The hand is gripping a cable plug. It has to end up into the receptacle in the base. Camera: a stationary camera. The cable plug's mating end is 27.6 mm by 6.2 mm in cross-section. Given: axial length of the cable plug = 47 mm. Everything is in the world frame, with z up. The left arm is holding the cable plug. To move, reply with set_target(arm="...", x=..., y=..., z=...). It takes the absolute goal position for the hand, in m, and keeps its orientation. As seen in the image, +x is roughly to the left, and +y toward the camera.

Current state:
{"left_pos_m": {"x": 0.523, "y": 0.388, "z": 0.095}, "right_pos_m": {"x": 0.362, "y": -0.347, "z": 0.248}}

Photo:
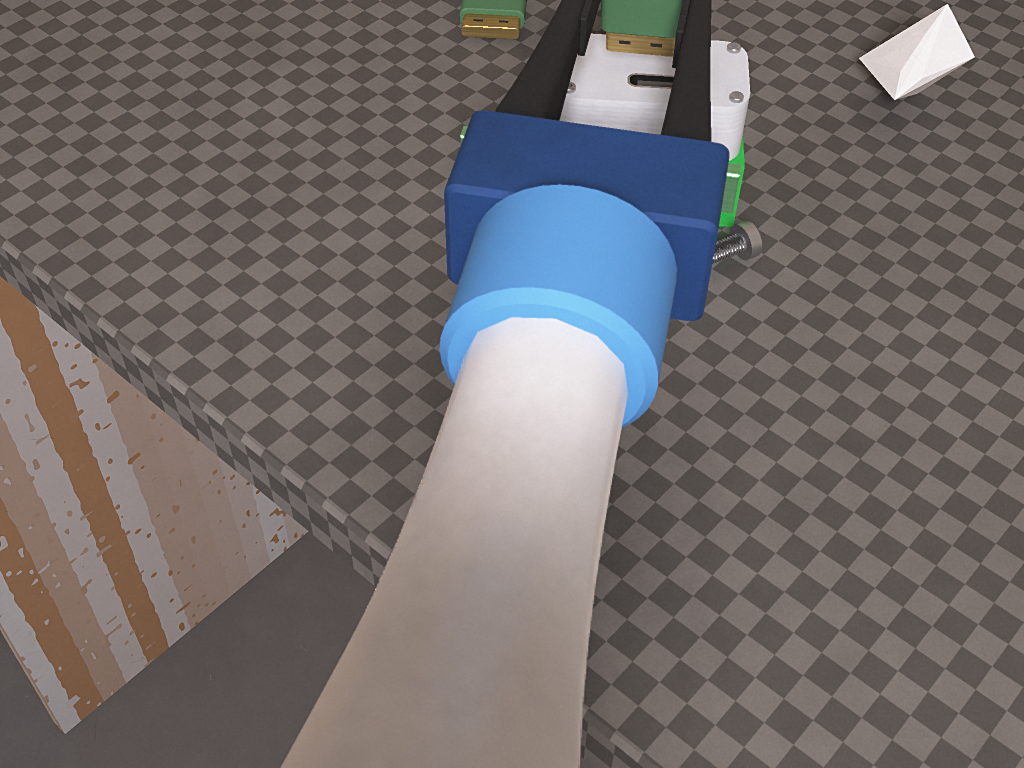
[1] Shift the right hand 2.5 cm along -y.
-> set_target(arm="right", x=0.362, y=-0.372, z=0.248)
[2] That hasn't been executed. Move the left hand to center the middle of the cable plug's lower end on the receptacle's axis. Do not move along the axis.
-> set_target(arm="left", x=0.513, y=0.397, z=0.095)
